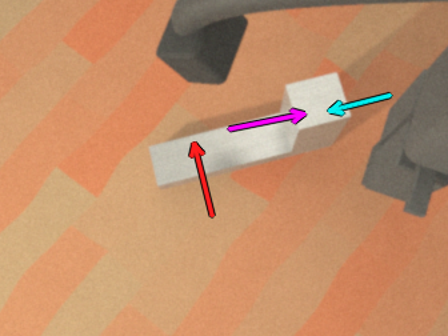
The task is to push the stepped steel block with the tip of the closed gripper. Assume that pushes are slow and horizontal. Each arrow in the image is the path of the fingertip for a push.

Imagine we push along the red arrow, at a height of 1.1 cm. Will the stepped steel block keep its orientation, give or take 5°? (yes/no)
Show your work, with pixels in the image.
The push goes from (212, 215) to (194, 144).
In the image, it goes mostly up.
The center of mass is at (272, 132). Projected to the push's height, it's at (271, 137).
The push's line passes left of the center of mass.
Pushing up, left of the center of mass, turns it clockwise.
Answer: no
